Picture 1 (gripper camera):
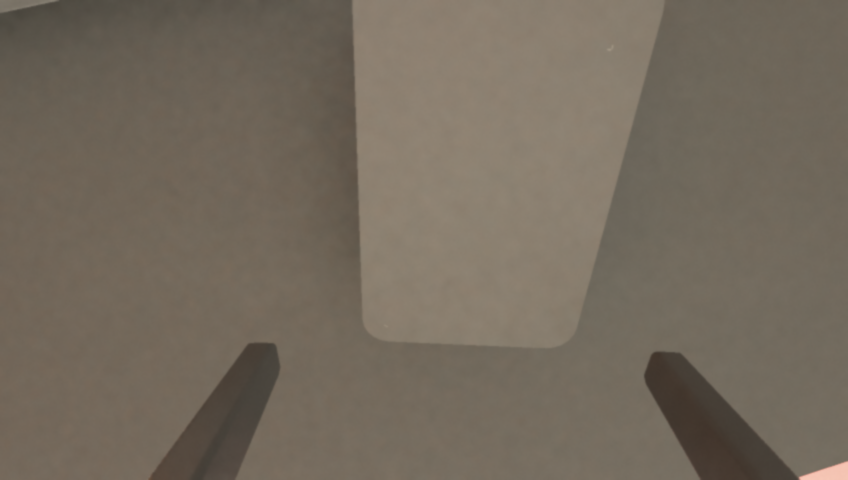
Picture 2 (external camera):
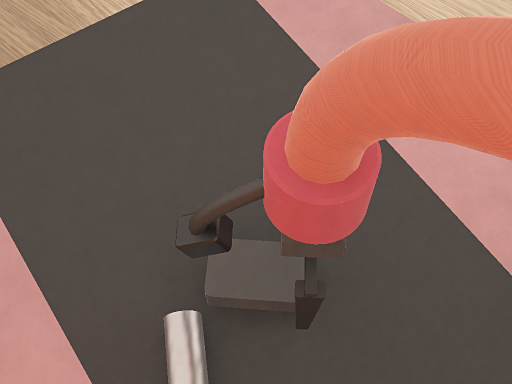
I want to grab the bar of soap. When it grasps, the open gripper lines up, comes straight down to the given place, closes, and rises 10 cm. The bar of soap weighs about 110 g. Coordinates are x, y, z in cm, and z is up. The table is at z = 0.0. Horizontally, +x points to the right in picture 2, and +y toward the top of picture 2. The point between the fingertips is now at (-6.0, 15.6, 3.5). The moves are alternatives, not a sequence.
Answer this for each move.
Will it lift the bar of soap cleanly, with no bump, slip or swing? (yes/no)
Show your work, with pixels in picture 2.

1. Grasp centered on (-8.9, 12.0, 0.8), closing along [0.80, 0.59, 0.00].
Open fingertips: (227, 349) and (311, 289)
Their height above the table: 0.8 cm
Way in: clear.
The fingers overlap it by 1.9 cm from their tips.
They meet a corner or a slope.
That's too steep for friction to hold.
Answer: no

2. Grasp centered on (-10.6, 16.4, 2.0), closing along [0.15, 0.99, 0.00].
Open fingertips: (243, 317) and (259, 223)
Their height above the table: 2.0 cm
Way in: clear.
The fingers overlap it by 0.6 cm from their tips.
Width at the pads: 5.8 cm
Once gripped, the pads press on it head-on.
Weight: about 110 g
Center of mass: (255, 274), 0.4 cm horizontally from the middle of where it's gripped
The pads can hold that.
Answer: yes

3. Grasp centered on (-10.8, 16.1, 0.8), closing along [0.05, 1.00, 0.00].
Open fingertips: (246, 325) and (252, 230)
Their height above the table: 0.8 cm
Way in: clear.
The fingers overlap it by 1.9 cm from their tips.
Width at the pads: 5.8 cm
Once gripped, the pads press on it head-on.
Weight: about 110 g
Center of mass: (255, 274), 0.6 cm horizontally from the middle of where it's gripped
The pads can hold that.
Answer: yes

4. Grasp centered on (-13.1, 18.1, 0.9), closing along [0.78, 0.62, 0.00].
Open fingertips: (184, 286) and (264, 228)
Their height above the table: 0.9 cm
Way in: clear.
The fingers overlap it by 1.7 cm from their tips.
They meet a corner or a slope.
That's too steep for friction to hold.
Answer: no

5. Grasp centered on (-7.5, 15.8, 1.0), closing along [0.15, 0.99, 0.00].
Open fingertips: (277, 327) and (291, 233)
Their height above the table: 1.0 cm
Way in: clear.
The fingers overlap it by 1.7 cm from their tips.
Width at the pads: 5.8 cm
Once gripped, the pads press on it head-on.
Weight: about 110 g
Center of mass: (255, 274), 2.7 cm horizontally from the middle of where it's gripped
The pads can hold that.
Answer: yes

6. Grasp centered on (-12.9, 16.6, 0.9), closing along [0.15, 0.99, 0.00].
Open fingertips: (217, 319) and (235, 226)
Their height above the table: 0.9 cm
Way in: clear.
The fingers overlap it by 1.7 cm from their tips.
Width at the pads: 5.8 cm
Once gripped, the pads press on it head-on.
Weight: about 110 g
Center of mass: (255, 274), 2.8 cm horizontally from the middle of where it's gripped
The pads can hold that.
Answer: yes
